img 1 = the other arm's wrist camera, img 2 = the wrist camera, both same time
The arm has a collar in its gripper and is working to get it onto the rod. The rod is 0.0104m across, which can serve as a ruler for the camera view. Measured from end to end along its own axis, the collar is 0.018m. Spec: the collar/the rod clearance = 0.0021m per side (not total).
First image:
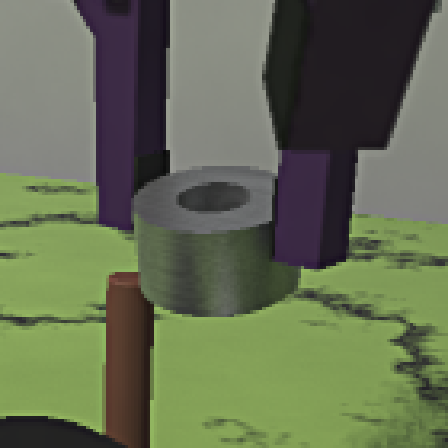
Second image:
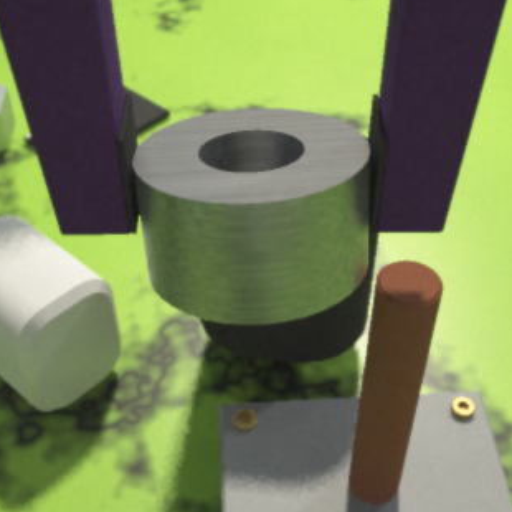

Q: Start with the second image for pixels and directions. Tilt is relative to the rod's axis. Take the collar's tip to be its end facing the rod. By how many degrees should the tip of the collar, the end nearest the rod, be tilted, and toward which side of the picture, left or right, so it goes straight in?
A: 4° to the left
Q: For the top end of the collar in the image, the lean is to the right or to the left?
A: left
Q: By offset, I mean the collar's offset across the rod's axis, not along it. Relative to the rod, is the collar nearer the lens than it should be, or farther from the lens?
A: Nearer
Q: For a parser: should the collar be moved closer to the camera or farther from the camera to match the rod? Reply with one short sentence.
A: It should be moved farther from the camera.
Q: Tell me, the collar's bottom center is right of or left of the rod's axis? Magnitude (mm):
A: left, 23.0 mm
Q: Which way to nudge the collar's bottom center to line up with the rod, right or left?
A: right
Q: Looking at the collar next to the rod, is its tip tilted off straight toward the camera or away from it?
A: Its tip is tilted off toward the camera.
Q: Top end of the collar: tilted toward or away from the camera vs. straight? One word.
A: away
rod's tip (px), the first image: [130, 276]
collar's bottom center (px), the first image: [219, 278]
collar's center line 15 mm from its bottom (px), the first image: [215, 211]
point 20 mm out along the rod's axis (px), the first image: [133, 185]
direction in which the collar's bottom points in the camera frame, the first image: [0.10, 0.90, 0.42]
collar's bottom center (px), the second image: [258, 263]
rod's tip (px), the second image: [410, 280]
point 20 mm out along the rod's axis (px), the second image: [428, 177]
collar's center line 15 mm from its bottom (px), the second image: [252, 170]
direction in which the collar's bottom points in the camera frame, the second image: [0.03, 0.84, 0.54]
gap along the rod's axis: 3.9 mm
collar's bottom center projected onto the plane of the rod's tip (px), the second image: [258, 281]
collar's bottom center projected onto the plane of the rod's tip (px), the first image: [218, 297]
